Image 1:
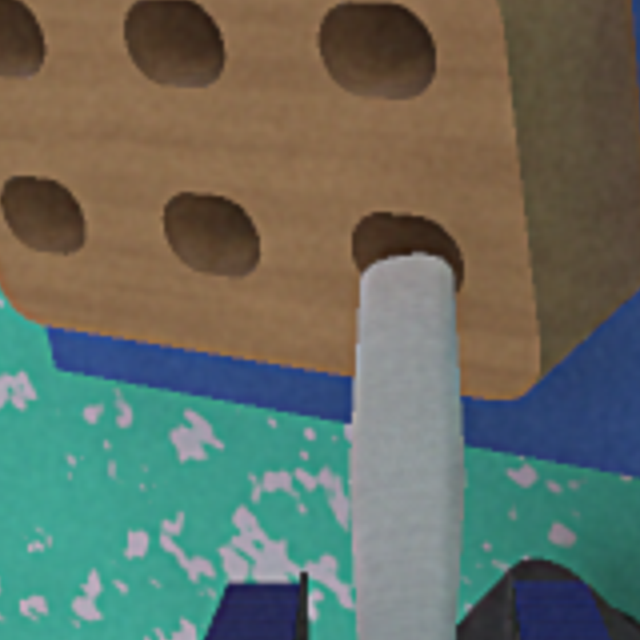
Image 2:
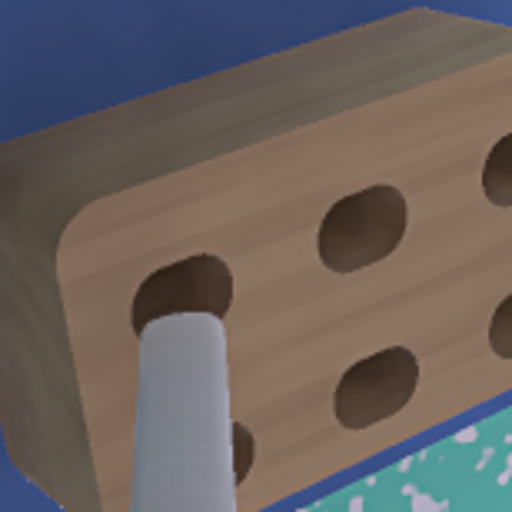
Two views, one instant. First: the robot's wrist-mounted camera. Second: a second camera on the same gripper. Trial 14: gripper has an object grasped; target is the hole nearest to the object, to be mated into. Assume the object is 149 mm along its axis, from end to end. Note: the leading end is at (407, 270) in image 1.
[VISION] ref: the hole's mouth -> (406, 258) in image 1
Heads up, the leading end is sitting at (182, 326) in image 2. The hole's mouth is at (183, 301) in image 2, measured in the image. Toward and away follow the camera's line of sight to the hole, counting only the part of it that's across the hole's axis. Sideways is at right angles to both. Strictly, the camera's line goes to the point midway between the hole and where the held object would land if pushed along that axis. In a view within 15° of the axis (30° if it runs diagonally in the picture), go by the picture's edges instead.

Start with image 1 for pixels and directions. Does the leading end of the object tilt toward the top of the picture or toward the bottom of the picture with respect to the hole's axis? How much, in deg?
up, 20 deg
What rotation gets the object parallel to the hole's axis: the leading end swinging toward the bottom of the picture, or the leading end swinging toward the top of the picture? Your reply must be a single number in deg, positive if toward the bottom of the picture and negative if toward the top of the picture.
20
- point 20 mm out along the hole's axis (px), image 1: (326, 315)
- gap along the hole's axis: 5.8 mm
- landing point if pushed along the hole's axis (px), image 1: (428, 254)
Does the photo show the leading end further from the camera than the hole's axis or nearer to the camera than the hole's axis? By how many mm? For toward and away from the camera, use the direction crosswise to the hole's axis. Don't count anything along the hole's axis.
nearer, 3.8 mm
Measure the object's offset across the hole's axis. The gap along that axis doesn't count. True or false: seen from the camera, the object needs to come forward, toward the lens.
False
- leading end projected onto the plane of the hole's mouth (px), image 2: (163, 315)
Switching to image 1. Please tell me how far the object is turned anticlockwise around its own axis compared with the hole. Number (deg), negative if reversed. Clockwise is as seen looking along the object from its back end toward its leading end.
0
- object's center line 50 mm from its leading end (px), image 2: (182, 487)
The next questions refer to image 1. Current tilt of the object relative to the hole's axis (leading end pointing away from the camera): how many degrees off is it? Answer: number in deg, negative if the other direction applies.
26
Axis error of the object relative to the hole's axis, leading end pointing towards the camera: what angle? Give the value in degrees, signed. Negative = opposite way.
-26
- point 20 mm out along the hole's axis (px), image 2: (255, 340)
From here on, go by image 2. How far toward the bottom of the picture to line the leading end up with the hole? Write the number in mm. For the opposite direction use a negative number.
-3.5
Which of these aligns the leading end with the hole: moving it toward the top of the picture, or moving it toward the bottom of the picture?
up
